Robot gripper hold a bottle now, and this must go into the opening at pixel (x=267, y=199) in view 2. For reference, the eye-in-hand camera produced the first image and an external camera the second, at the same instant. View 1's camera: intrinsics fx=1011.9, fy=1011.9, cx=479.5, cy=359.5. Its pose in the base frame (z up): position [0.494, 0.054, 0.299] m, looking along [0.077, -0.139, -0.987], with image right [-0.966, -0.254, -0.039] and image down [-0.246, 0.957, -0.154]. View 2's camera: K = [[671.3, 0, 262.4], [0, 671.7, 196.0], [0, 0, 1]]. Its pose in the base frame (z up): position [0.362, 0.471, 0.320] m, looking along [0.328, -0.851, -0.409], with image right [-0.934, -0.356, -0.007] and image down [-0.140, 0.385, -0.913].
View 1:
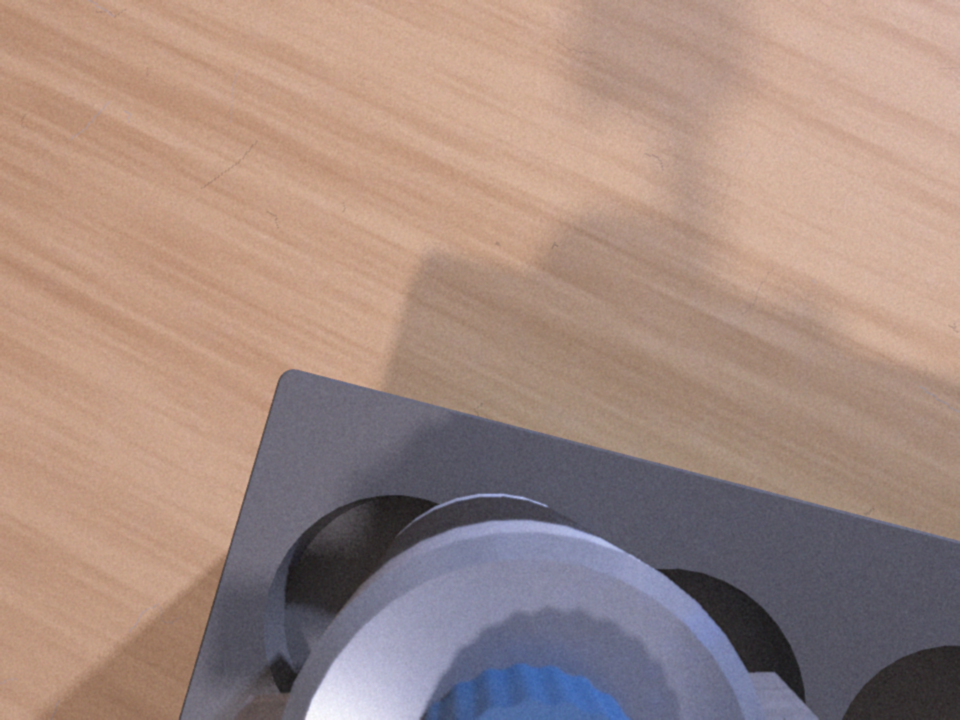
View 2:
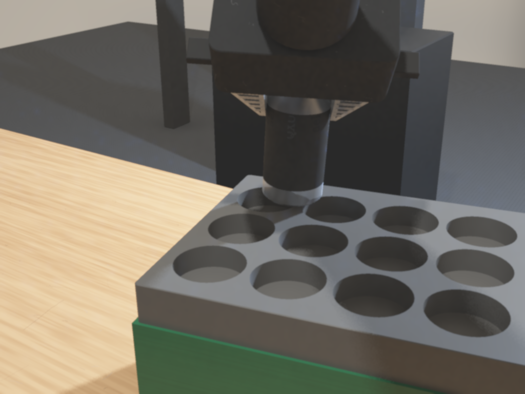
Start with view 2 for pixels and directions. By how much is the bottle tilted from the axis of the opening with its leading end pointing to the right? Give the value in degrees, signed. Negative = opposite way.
-3
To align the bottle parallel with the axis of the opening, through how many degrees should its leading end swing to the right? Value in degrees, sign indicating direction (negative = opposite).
+3
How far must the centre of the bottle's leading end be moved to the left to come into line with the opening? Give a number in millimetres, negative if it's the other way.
+16.6
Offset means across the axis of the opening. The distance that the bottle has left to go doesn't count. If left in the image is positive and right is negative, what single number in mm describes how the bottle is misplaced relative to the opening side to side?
-16.6 mm
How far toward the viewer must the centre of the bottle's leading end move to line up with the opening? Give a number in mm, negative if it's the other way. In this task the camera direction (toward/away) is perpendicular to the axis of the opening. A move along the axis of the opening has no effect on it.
-0.5
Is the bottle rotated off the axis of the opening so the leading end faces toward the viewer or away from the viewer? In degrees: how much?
4° away
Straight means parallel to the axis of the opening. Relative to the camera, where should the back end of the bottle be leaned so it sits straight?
Away from the camera
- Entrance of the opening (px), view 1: (391, 624)
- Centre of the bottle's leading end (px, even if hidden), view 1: (491, 622)
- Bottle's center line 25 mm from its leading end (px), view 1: (497, 653)
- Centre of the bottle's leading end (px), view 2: (291, 193)
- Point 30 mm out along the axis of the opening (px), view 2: (267, 158)
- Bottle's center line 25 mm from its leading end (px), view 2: (294, 160)
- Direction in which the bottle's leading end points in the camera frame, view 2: [-0.05, 0.88, 0.47]
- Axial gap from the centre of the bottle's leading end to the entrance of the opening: 4.5 mm
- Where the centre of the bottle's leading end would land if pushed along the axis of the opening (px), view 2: (291, 199)
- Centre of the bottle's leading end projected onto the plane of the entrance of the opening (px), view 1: (492, 619)
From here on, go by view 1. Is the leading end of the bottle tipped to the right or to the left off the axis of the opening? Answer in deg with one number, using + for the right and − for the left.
-4
